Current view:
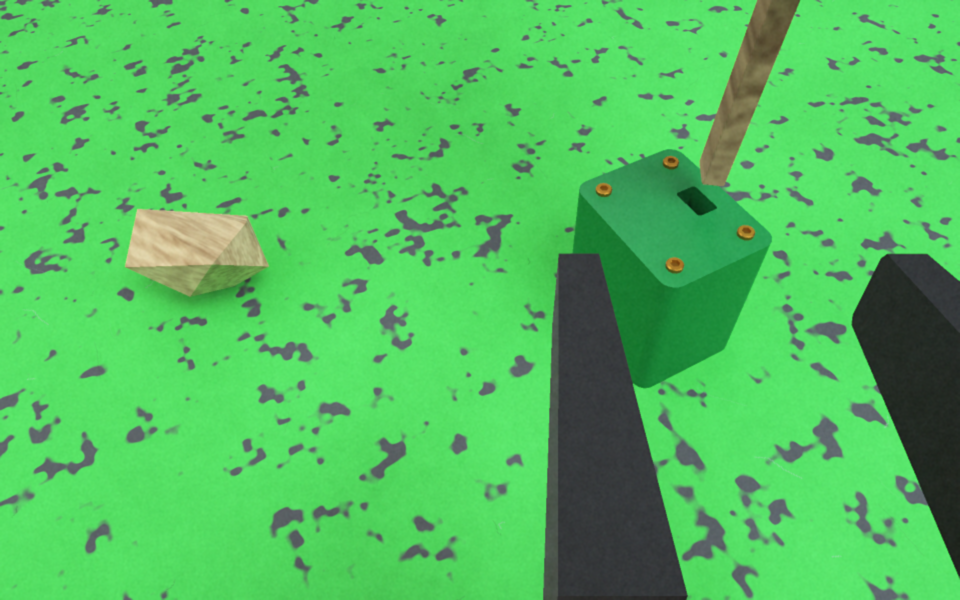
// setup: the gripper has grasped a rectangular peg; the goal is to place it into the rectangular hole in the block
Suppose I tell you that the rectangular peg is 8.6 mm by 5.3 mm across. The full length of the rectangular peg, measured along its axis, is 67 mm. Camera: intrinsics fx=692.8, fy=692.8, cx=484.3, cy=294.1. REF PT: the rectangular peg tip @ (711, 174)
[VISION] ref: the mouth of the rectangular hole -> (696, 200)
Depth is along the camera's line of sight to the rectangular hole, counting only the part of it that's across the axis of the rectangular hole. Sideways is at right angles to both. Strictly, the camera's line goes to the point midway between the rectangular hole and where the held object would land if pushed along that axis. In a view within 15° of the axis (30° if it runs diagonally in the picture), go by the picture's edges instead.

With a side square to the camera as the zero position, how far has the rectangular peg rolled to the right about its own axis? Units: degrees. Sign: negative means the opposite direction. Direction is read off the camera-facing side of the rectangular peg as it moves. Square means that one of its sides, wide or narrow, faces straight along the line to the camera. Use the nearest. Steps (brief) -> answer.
Across its tip, its midline runs from (700, 173) to (722, 175)
Square to the camera, that would run from (700, 170) to (722, 177)
So it's rolled about 19° to the right
Answer: 19

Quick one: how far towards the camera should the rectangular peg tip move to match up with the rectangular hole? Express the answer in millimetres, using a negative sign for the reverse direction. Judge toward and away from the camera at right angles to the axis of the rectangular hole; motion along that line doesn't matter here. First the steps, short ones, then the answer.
Tip at (711, 174), rectangular hole at (696, 200)
Gap along the axis ≈ 8.2 mm
Pushed straight in, it lands at (703, 198)
Its miss has a component of 3.4 px further from the camera
Scale that way ≈ 2.75 px/mm
Offset = 3.4 / 2.75 = 1.2 mm
Answer: 1.2

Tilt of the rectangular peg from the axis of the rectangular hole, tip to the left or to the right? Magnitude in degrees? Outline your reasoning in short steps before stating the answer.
Tip at (711, 174)
30 mm back along its center line: (753, 64)
If it were straight, that would be at (744, 64)
The difference has a component of 8.6 px to the right
At about 5.05 px/mm, that's 8.6 / 5.05 = 1.7 mm
Its top leans asin(1.7 / 30) = 3° that way, so its tip points to the left
Answer: 3 degrees left

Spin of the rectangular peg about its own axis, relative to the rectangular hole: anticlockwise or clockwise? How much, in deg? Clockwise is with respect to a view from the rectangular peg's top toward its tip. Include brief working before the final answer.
Across its tip, its midline runs from (700, 173) to (722, 175)
Matched to the rectangular hole, that would run from (702, 177) to (719, 170)
So it's rolled about 34° clockwise
Answer: 34 degrees clockwise

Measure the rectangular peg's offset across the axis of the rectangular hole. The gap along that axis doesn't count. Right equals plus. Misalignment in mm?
1.5 mm

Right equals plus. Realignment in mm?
-1.5 mm

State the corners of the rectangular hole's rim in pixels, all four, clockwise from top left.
(675, 193), (694, 185), (718, 208), (699, 216)

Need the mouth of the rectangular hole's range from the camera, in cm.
18.2 cm

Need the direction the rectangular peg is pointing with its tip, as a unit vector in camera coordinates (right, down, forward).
[-0.03, 0.62, 0.79]
